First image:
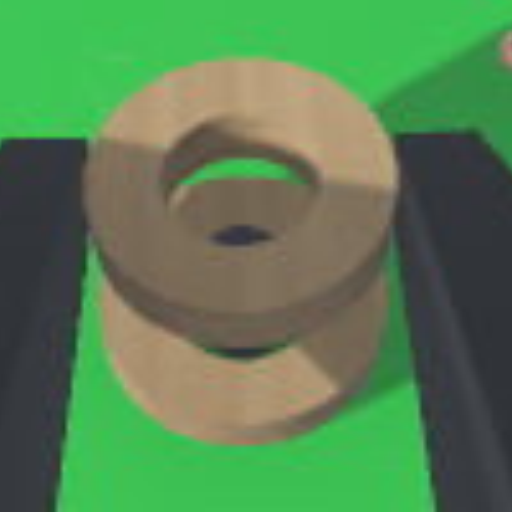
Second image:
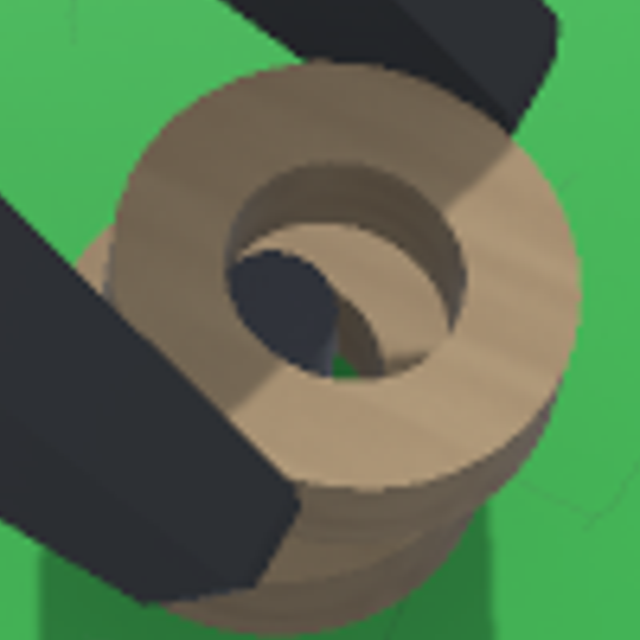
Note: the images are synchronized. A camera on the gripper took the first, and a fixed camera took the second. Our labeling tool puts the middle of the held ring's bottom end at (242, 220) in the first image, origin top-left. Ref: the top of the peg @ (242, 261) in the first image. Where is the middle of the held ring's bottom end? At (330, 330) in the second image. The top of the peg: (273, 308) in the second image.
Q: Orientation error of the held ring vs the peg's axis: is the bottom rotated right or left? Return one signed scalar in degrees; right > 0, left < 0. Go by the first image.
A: 1.1
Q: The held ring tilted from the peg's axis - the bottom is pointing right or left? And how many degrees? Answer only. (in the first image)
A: right, 1.1°
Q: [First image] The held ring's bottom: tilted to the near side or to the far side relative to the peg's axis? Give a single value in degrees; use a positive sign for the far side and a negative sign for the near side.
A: -3.7
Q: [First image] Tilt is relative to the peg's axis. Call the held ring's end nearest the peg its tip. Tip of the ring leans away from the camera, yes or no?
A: No
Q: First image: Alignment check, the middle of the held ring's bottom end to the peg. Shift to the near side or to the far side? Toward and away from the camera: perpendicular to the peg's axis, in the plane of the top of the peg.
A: near side
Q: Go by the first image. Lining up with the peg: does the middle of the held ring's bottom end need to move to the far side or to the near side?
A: near side
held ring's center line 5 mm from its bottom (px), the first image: (240, 194)
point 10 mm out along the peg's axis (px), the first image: (240, 215)
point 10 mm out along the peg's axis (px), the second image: (278, 227)
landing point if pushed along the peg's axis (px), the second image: (329, 339)
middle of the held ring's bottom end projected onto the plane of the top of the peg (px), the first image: (242, 225)
